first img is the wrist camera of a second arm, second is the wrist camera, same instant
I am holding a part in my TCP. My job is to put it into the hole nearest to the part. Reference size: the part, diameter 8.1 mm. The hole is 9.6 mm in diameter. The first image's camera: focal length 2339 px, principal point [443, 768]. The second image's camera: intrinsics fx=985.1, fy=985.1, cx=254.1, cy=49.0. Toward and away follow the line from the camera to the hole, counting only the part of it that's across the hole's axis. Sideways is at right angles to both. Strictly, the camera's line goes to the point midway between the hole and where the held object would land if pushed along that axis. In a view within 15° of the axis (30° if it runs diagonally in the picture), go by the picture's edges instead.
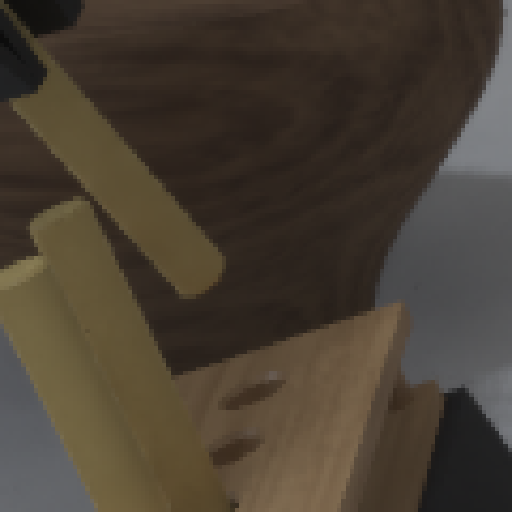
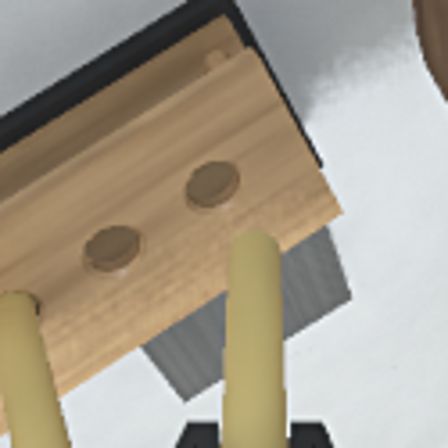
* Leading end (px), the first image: [203, 277]
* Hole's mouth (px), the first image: [254, 390]
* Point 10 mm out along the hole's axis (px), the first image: [226, 328]
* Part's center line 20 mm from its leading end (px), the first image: [116, 178]
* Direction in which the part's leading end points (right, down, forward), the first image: [0.52, 0.54, 0.66]
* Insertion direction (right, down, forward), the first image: [0.36, 0.80, 0.47]
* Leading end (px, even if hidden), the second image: [254, 249]
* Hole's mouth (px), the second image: [215, 187]
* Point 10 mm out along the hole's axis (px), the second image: [235, 220]
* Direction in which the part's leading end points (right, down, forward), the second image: [0.00, -0.45, 0.90]
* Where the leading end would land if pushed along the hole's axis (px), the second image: [216, 187]
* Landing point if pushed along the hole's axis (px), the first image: [254, 389]
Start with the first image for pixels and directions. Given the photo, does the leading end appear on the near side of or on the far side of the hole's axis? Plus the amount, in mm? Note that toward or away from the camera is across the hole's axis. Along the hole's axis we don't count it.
0 mm
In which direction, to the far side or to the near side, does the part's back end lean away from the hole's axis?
Near side
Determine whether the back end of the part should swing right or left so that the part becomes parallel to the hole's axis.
Right
